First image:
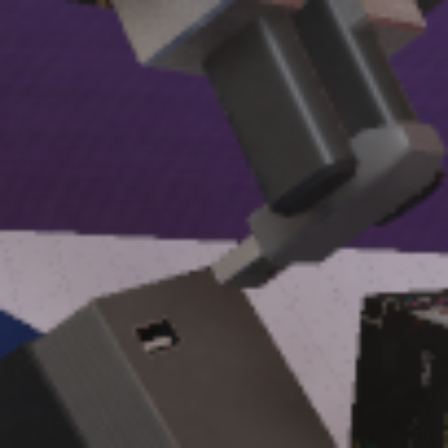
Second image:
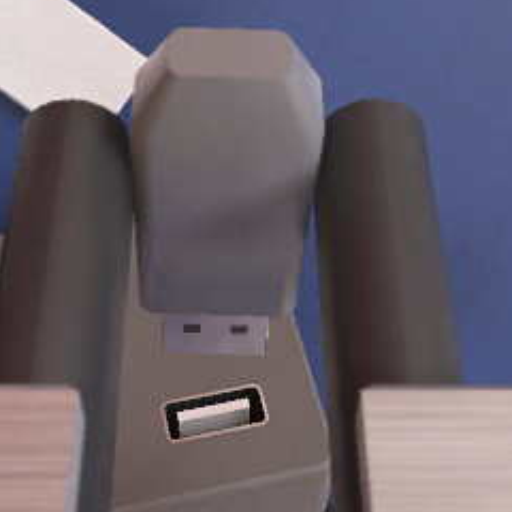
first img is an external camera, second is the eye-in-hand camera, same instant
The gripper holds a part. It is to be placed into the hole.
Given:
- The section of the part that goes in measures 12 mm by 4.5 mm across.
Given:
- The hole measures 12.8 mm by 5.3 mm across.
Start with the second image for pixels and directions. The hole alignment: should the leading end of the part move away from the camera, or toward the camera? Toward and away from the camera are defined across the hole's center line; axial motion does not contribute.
away
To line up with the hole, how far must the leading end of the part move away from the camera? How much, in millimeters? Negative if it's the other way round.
1
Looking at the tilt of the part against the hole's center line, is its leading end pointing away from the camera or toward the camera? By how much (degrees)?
0°
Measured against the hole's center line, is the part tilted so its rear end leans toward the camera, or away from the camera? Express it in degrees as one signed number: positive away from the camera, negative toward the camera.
0
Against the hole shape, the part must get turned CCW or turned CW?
CCW
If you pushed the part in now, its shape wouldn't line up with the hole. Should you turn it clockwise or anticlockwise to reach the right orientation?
Turn it anticlockwise.
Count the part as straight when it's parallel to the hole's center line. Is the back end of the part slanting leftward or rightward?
It slants rightward.
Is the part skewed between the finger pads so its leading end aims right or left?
left
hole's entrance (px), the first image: [158, 336]
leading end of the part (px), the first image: [234, 277]
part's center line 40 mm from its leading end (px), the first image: [398, 155]
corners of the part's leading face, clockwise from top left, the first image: [209, 265], [250, 267], [260, 288], [219, 287]
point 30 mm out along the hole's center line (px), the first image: [279, 250]
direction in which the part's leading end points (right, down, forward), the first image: [-0.60, 0.51, 0.62]
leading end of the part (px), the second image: [214, 338]
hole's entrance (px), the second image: [214, 412]
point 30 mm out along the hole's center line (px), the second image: [210, 283]
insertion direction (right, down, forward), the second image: [0.00, 0.65, 0.76]
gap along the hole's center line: 20 mm
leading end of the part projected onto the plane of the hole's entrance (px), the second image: [216, 417]
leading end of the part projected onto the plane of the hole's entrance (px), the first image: [156, 333]
